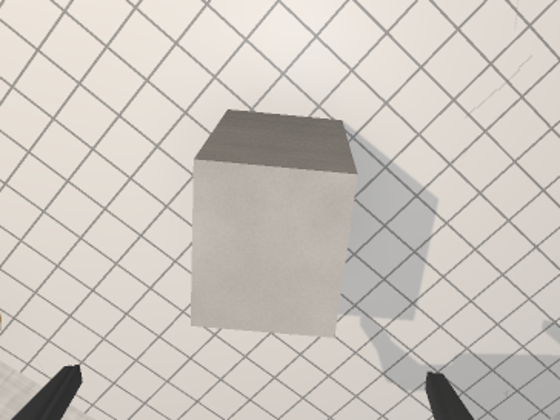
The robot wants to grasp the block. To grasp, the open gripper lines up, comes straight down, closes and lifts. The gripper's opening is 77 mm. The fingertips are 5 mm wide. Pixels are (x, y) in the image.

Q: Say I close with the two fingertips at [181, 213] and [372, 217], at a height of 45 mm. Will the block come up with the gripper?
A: Yes.
